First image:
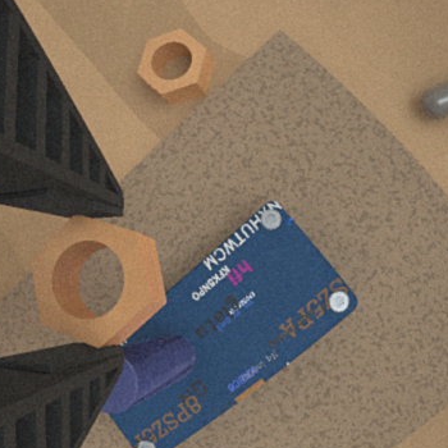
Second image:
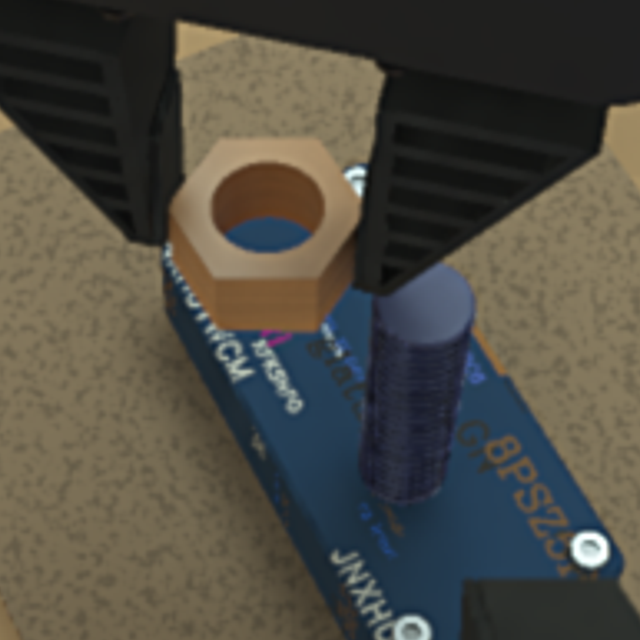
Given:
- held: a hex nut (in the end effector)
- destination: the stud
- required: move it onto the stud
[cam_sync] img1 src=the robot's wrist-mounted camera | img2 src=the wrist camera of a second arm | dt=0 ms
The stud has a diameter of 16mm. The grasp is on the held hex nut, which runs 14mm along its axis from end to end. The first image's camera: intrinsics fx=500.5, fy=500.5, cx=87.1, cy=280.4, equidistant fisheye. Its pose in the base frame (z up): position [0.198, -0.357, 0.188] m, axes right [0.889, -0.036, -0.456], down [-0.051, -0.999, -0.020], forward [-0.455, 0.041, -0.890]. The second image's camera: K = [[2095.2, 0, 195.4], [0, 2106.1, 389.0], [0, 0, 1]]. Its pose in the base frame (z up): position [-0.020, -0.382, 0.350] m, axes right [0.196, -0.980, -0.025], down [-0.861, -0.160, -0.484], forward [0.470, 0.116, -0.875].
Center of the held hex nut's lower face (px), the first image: (110, 282)
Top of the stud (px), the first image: (107, 383)
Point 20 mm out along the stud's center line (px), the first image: (67, 398)
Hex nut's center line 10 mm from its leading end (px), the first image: (93, 280)
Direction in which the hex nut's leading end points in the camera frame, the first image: [0.40, 0.05, 0.91]
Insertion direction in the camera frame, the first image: [0.46, 0.02, 0.89]
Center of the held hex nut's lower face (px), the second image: (268, 261)
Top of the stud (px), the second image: (424, 301)
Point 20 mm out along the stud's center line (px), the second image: (434, 228)
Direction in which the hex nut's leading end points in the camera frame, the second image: [0.04, 0.54, 0.84]
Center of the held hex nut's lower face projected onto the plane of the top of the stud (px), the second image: (268, 265)
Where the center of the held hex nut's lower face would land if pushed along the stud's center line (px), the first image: (111, 282)
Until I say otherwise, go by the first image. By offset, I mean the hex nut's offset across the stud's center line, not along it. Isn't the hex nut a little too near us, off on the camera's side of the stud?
Yes
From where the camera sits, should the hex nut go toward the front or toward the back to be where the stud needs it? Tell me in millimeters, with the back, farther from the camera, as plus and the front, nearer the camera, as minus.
+5.8 mm
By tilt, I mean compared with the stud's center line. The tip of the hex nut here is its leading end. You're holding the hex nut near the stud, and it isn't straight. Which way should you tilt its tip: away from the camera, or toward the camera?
toward
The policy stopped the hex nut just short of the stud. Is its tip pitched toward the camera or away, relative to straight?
Its tip is pitched away from the camera.
